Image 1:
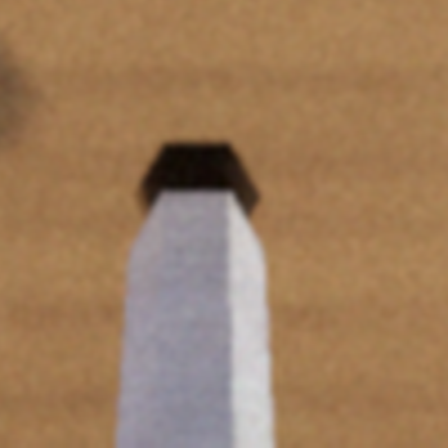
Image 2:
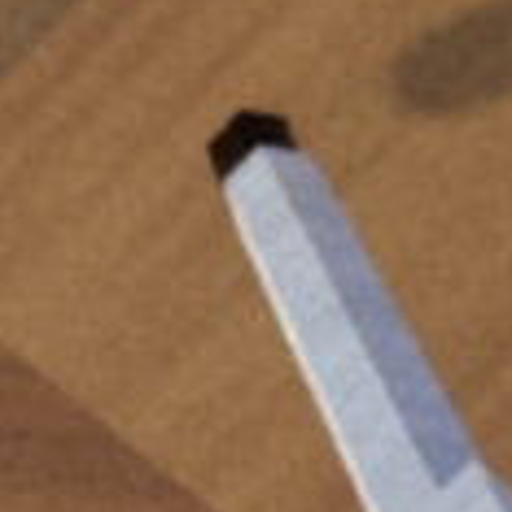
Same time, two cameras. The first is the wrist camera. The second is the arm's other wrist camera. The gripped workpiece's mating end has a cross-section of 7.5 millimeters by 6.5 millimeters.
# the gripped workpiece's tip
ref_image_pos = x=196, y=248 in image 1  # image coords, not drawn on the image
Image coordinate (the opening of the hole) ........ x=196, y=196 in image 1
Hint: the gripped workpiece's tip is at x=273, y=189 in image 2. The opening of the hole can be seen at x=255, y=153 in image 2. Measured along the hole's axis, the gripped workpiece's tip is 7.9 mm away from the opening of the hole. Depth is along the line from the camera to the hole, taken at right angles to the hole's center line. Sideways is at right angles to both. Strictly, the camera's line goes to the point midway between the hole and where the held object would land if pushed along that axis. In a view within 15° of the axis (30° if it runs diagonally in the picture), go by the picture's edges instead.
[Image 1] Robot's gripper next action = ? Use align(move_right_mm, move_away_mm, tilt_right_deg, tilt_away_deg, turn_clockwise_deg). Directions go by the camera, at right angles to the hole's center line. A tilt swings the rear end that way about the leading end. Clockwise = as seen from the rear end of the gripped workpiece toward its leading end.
align(0.1, 0.0, 0, 0, 0)
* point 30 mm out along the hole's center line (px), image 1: x=198, y=417
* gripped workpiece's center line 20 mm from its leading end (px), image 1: x=194, y=400
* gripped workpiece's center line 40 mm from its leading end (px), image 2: x=391, y=423
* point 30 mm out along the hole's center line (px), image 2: x=331, y=309
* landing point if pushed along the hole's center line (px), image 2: x=255, y=152
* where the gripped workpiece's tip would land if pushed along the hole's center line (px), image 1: x=195, y=197
